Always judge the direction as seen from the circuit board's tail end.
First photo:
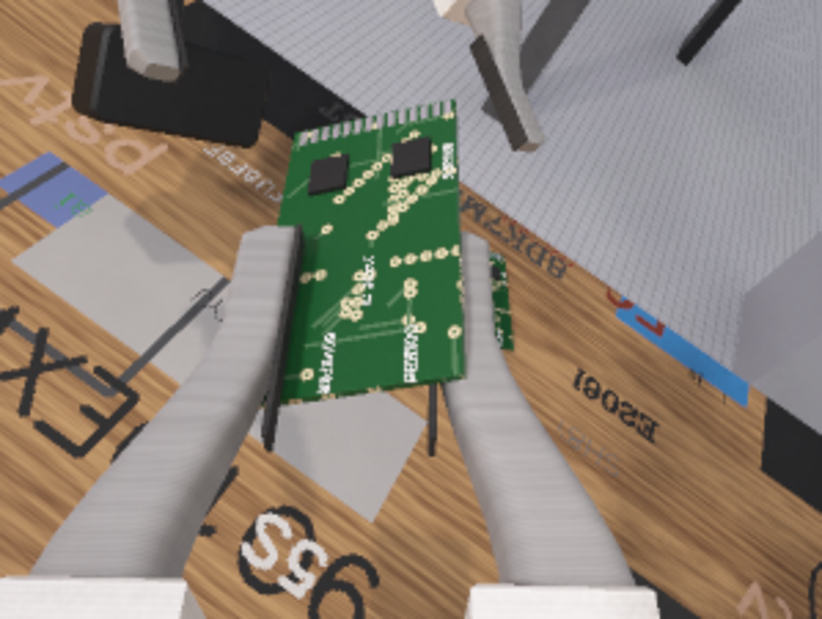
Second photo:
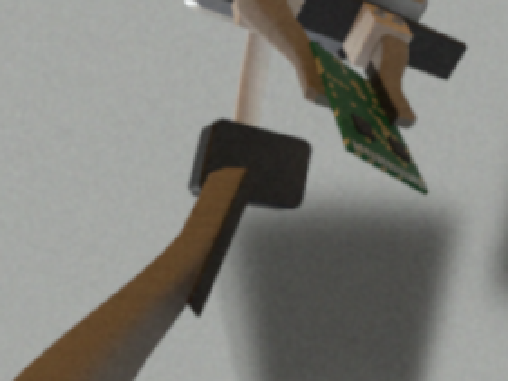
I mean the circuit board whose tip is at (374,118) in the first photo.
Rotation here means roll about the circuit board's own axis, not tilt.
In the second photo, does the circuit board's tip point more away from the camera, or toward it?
Toward
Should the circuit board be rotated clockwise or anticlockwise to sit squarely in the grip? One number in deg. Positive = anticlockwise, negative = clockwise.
-18
